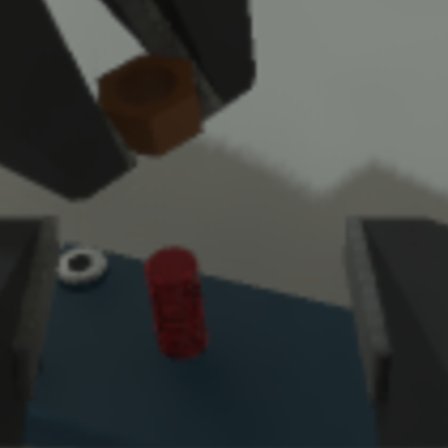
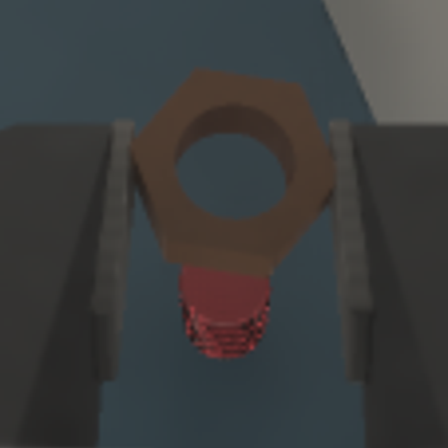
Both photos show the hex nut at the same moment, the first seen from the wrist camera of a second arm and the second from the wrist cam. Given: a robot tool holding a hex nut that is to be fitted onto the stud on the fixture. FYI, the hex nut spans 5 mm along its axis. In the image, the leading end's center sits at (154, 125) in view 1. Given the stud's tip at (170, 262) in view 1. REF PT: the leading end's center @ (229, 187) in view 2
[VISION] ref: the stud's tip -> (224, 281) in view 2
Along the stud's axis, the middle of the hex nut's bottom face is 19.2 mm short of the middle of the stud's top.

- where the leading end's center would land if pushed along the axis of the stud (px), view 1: (175, 268)
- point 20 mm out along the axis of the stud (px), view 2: (223, 202)
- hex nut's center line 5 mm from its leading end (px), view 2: (234, 161)
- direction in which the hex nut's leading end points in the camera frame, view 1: [0.19, 0.73, 0.65]
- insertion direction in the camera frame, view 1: [0.14, 0.76, 0.63]
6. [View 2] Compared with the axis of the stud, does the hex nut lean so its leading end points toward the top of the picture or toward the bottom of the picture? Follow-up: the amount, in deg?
up, 0.1°
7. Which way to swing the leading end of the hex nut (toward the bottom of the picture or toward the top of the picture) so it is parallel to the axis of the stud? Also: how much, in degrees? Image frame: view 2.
down, 0.1°
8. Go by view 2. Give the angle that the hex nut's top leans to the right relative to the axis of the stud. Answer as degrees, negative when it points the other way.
3.4
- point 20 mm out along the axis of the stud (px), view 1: (148, 114)
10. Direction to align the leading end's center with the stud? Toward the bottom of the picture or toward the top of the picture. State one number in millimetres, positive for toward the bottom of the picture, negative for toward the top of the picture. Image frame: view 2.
1.1
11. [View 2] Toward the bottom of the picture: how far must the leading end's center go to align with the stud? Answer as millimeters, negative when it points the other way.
1.1
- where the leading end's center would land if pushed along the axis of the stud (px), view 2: (229, 265)
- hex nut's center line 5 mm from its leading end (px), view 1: (145, 85)
